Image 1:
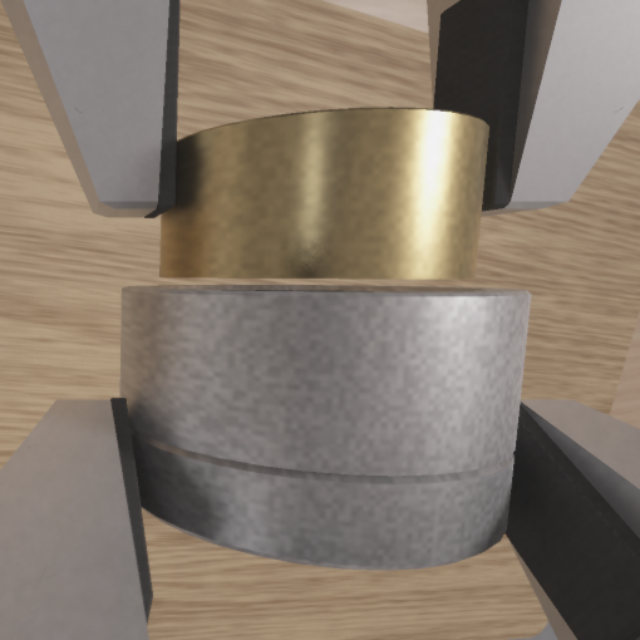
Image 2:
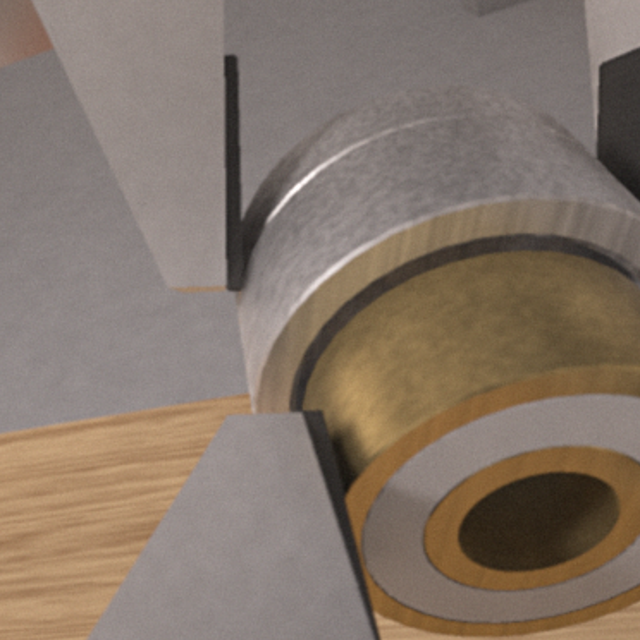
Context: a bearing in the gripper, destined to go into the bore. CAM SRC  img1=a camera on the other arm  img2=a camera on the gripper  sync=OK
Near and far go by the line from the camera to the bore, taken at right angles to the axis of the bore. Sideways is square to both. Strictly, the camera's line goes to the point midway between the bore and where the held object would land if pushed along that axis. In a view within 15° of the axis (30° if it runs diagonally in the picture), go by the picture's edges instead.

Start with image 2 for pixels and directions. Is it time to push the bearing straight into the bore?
Yes. It's lined up and straight, so guide it straight in.
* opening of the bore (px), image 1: (301, 287)
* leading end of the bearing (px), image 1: (302, 277)
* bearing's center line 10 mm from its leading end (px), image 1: (306, 207)
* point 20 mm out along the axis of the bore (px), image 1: (309, 144)
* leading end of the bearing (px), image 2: (478, 400)
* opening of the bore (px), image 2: (474, 393)
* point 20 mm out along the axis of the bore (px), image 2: (539, 529)
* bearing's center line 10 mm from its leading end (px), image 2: (508, 463)
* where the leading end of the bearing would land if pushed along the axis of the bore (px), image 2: (474, 392)
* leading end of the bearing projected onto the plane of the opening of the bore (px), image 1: (302, 287)

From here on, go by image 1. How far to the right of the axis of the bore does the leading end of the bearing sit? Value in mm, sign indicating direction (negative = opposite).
0

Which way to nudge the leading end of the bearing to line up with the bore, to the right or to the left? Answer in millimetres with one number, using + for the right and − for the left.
0
